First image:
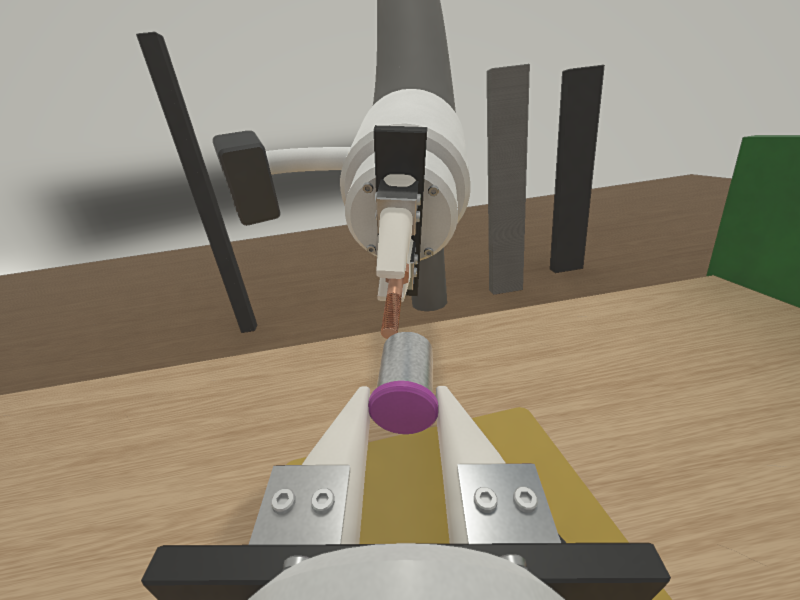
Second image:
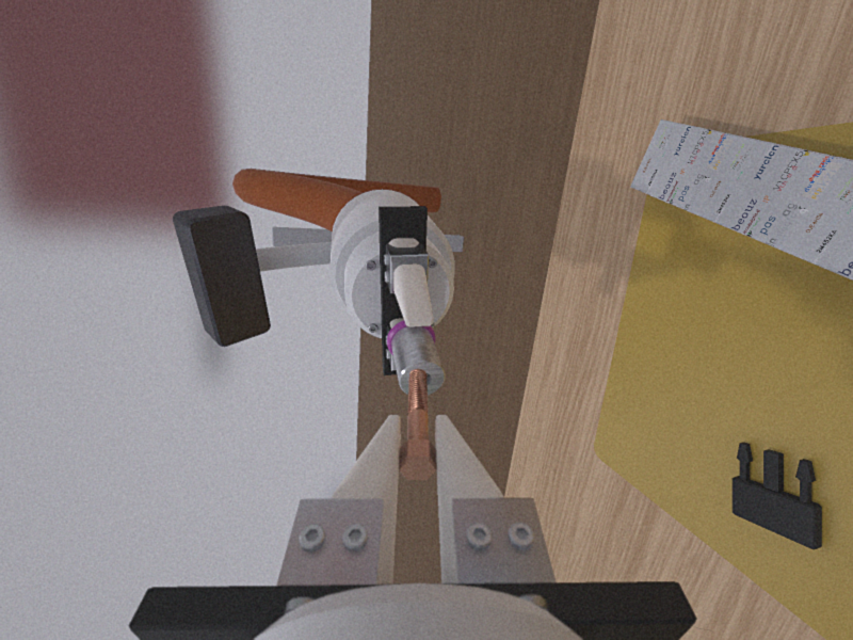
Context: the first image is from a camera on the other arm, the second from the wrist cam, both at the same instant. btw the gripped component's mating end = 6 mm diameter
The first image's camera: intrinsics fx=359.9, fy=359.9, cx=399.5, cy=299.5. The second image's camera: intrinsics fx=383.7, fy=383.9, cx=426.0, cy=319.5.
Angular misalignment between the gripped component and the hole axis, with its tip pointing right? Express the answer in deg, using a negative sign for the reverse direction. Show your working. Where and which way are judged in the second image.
Tip at x=418, y=375
30 mm back along its center line: x=417, y=450
If it were straight, that would be at x=438, y=448
The difference has a component of 19.9 px left
At about 3.77 px/mm, that's 19.9 / 3.77 = 5.3 mm
Its tail end leans asin(5.3 / 30) = 10° that way, so its tip points right
Answer: 10
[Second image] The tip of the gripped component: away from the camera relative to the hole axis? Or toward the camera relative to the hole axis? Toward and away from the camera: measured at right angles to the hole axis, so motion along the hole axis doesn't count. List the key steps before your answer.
The second image: tip at x=418, y=375, hole at x=422, y=379
The first image: tip at x=389, y=334, hole at x=407, y=350
Let g be the gap along the axis, d the offset away from the second image's camera, and s the offset to the right in the second image
s ≈ -1.0 mm
In the second image it looks -1.9 mm out along the axis: 0.68 g + 0.74 d = -1.9
In the first image it looks -6.9 mm across the axis (right is positive): 0.98 d - 0.18 s = -6.9
Solving: g = 5.1 mm, d = -7.2 mm
Answer: toward
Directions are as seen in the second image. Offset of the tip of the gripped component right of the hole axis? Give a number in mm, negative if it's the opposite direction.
-1.0
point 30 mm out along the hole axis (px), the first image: x=411, y=301
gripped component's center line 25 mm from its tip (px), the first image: x=395, y=285
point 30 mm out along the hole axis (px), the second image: x=441, y=448
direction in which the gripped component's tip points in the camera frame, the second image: [-0.02, -0.54, 0.84]
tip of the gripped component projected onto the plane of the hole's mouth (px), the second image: x=415, y=365
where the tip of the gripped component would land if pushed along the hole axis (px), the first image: x=387, y=343
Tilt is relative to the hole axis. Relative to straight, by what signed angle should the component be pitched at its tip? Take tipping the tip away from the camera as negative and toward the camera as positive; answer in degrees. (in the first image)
+10°
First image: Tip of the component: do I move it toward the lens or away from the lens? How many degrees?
Toward the lens, 10°
